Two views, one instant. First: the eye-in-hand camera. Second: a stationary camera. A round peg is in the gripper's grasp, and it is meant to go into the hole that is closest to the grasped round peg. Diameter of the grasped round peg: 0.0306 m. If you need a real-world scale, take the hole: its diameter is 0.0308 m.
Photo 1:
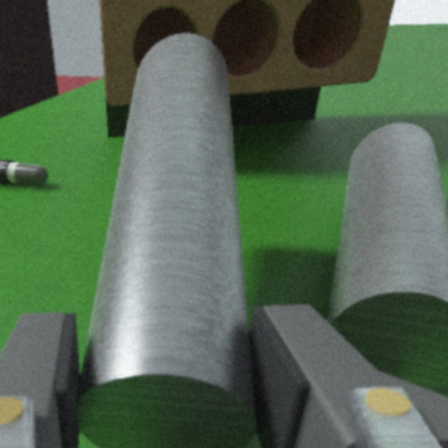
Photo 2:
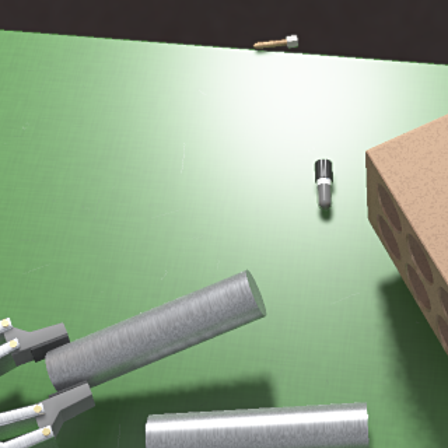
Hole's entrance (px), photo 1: (165,47)
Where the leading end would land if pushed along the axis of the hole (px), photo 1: (156,47)

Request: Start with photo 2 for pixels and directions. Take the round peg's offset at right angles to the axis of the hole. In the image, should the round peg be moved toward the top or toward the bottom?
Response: Bottom
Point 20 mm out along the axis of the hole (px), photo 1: (170,53)
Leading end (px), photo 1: (180,86)
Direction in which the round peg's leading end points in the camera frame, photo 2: [0.92, -0.38, -0.04]

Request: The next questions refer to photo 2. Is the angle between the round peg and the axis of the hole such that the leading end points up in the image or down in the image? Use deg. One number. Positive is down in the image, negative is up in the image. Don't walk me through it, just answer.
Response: 2.5

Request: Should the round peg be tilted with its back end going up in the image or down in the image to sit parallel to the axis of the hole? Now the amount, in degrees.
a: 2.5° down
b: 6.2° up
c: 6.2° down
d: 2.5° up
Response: a
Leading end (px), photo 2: (256,293)

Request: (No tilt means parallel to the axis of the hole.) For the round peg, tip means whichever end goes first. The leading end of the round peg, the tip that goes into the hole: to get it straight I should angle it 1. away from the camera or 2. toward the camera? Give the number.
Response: 1

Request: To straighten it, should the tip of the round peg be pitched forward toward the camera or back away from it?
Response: The tip should be pitched back away from the camera.
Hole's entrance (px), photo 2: (388,238)
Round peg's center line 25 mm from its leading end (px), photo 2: (218,308)
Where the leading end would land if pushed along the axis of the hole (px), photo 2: (385,233)
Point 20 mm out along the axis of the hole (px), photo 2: (359,251)
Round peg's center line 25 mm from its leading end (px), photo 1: (178,122)
